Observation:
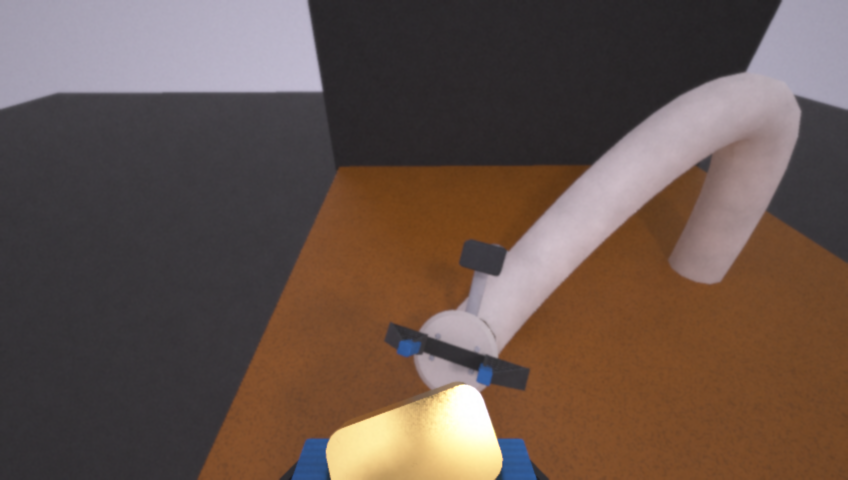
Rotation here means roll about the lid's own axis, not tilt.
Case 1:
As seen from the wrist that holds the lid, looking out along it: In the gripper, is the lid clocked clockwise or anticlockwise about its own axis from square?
Anticlockwise
